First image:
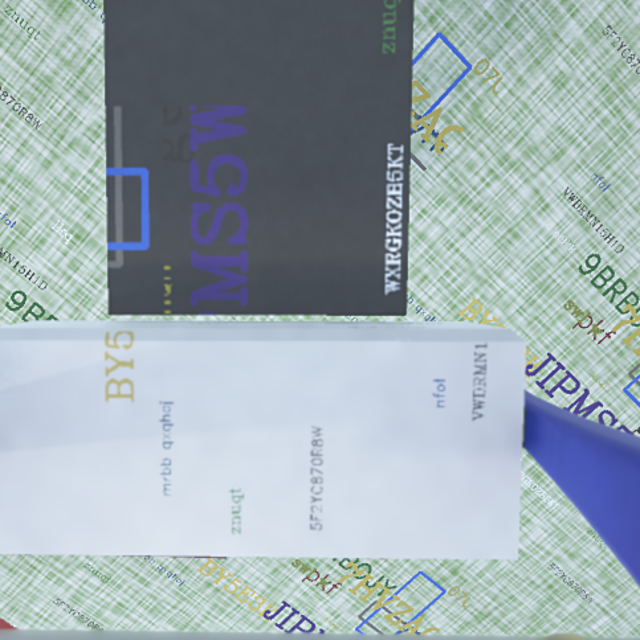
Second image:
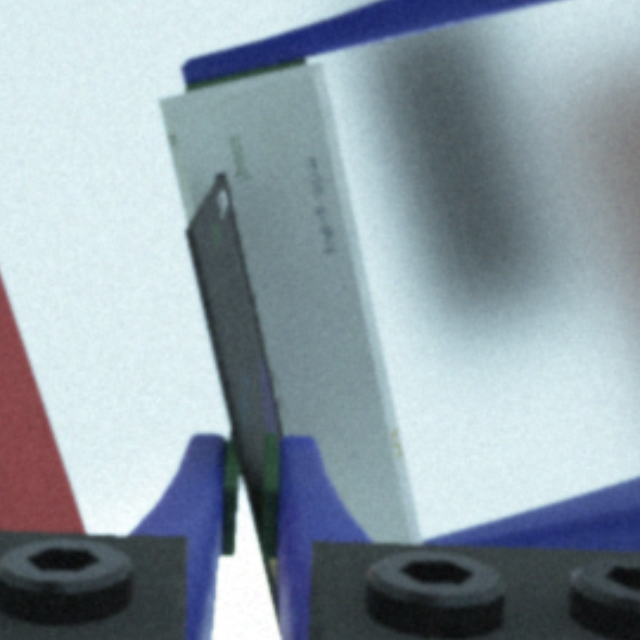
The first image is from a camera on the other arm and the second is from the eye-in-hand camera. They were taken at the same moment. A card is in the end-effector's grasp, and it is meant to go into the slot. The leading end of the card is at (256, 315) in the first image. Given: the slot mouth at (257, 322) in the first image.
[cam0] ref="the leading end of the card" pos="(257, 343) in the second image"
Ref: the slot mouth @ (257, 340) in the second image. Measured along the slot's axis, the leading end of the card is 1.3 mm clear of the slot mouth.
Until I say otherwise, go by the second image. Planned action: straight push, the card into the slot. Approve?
Yes. It's lined up and straight, so slide it straight in.
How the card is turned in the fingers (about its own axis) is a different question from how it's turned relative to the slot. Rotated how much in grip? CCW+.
+14°
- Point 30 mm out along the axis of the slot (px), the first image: (258, 154)
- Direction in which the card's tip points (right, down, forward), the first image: [0.00, 1.00, 0.09]
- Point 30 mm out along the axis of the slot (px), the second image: (256, 379)
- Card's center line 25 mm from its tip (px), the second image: (256, 375)
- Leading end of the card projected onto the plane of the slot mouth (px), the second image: (257, 341)
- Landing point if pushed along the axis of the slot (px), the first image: (256, 322)
